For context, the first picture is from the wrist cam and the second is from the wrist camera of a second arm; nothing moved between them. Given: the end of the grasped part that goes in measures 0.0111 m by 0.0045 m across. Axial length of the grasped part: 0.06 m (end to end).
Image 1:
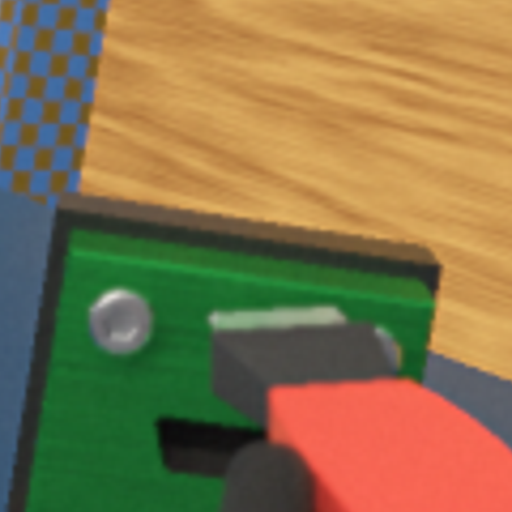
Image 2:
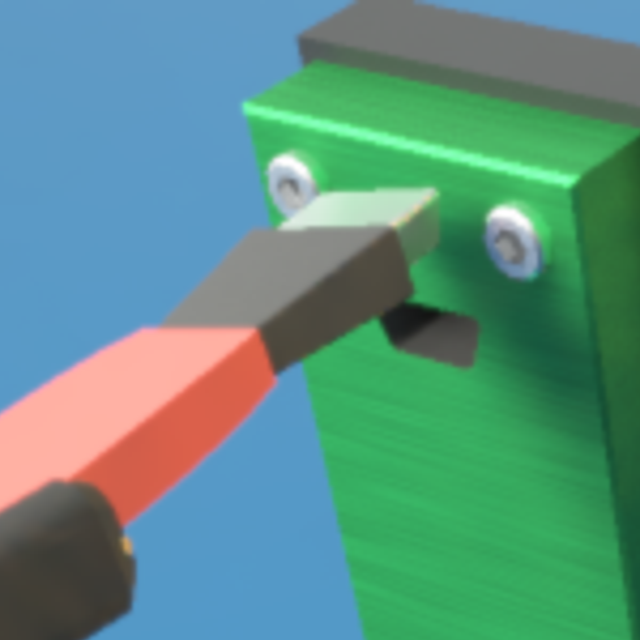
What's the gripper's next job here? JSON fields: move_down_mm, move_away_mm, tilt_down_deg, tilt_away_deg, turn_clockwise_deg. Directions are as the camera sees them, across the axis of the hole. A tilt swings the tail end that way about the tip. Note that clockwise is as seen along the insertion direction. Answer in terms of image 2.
{"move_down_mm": 8.5, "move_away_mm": 9.1, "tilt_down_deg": -3, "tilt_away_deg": 7, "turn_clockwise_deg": 10}
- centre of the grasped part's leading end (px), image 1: (272, 334)
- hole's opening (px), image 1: (216, 450)
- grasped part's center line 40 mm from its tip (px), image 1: (401, 483)
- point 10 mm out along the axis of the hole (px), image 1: (222, 488)
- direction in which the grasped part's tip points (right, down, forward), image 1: [-0.24, -0.11, 0.96]
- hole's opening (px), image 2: (426, 332)
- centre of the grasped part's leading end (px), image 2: (389, 217)
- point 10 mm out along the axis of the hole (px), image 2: (346, 389)
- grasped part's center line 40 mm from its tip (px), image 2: (59, 471)
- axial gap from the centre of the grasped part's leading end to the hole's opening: 4.4 mm
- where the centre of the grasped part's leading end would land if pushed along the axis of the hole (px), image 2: (426, 193)
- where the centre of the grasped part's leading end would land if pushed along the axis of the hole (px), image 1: (268, 322)
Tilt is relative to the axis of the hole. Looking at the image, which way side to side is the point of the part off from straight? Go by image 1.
Left
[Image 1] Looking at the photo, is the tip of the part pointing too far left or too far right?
It's pointing too far left.
